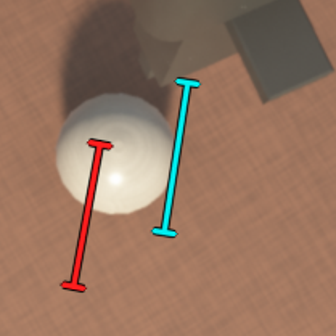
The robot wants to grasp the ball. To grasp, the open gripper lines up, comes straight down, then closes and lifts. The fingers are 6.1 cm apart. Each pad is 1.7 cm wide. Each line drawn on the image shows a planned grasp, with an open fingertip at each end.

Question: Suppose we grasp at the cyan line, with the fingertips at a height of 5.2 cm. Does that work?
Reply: No
